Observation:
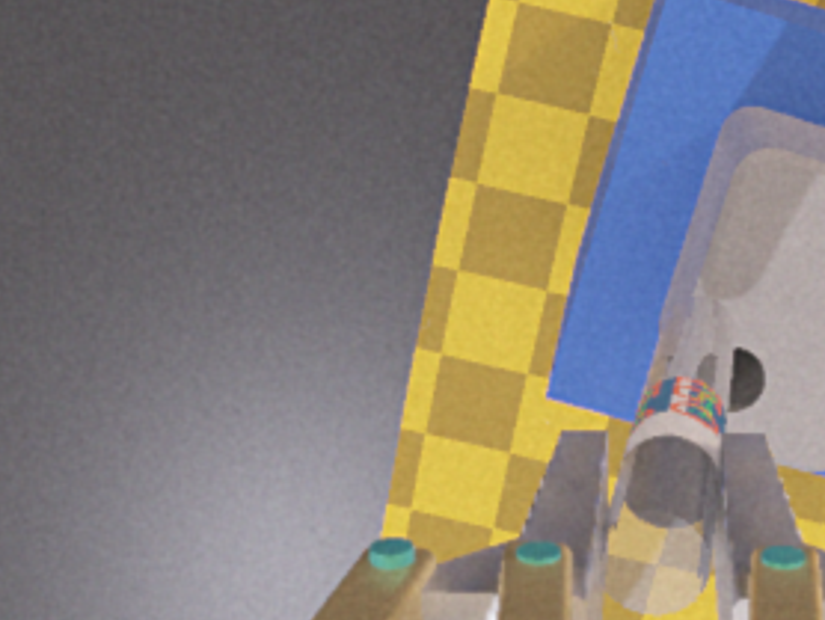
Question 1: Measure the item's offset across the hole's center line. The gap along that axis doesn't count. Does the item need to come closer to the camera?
No.

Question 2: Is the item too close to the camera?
Yes.

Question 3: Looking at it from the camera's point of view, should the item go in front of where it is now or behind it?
behind

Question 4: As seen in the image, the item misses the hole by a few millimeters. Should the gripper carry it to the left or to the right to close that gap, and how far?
To the right, 4.8 mm

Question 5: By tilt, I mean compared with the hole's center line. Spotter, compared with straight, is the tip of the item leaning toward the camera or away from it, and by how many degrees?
Away from the camera, 3.2°

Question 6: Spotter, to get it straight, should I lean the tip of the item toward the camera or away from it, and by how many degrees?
Toward the camera, 3.2°

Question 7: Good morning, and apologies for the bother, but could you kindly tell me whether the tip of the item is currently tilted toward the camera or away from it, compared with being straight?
Away

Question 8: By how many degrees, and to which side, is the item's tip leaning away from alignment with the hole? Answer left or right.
4.5 degrees, right
